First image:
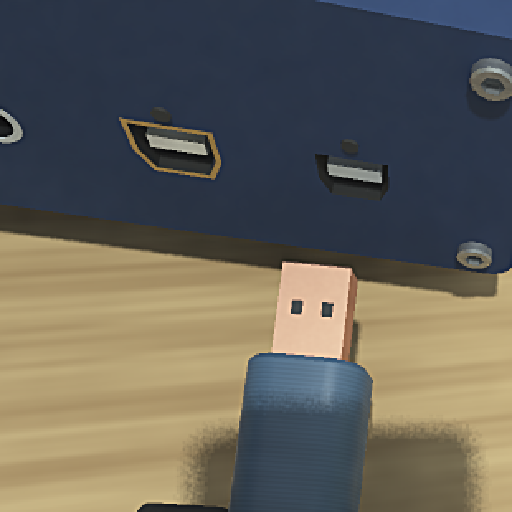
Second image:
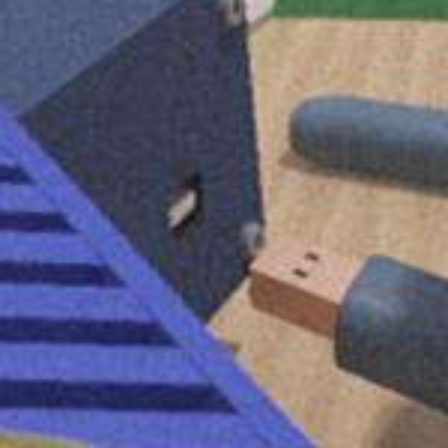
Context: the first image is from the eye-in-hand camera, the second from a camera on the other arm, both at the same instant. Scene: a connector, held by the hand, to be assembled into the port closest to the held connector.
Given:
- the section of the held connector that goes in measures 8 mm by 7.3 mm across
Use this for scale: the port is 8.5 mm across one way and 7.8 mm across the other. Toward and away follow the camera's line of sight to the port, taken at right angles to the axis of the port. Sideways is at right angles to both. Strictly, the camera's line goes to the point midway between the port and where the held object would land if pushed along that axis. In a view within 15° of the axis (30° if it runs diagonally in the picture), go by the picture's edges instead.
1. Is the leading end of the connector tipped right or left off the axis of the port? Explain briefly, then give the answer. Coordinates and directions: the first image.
Leading end at [324, 274]
20 mm back along its center line: [305, 431]
If it were straight, that would be at [299, 422]
The difference has a component of 7.2 px right
At about 8.97 px/mm, that's 7.2 / 8.97 = 0.8 mm
Its rear end leans asin(0.8 / 20) = 2° that way, so its leading end points left
Answer: Left

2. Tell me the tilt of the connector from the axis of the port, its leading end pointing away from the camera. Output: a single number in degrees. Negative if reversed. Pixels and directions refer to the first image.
-10

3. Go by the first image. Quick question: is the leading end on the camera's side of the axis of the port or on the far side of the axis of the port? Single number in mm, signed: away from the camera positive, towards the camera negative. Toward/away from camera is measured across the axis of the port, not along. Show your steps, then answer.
The first image: leading end at [324, 274], port at [353, 179]
The second image: leading end at [261, 271], port at [187, 209]
Let g be the gap along the axis, d the offset away from the first image's camera, and s the offset to the right in the first image
s ≈ -1.6 mm
In the first image it looks 12.1 mm out along the axis: 0.83 g + 0.57 d = 12.1
In the second image it looks 5.5 mm across the axis (down is positive): 0.92 d - 0.4 s = 5.5
Solving: g = 11.0 mm, d = 5.3 mm
Answer: 5.3
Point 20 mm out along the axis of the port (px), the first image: [330, 322]
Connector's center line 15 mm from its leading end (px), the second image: [378, 318]
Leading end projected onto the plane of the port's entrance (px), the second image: [182, 252]
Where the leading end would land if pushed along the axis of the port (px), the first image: [336, 199]

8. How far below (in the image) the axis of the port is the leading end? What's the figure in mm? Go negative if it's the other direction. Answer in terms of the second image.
5.5

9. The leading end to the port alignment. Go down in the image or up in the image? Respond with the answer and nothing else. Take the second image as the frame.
Up
